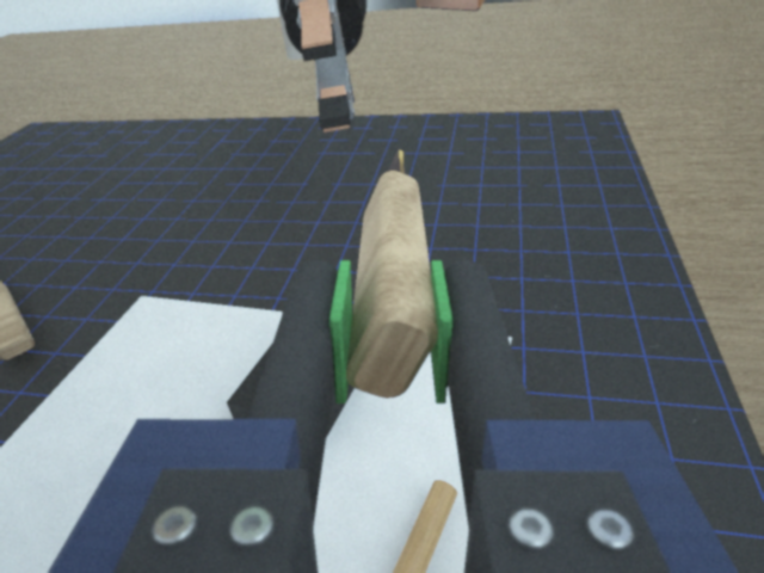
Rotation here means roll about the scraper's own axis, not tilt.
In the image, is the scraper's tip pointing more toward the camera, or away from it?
away
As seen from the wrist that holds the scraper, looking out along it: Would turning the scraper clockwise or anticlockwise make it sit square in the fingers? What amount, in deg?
24 degrees anticlockwise
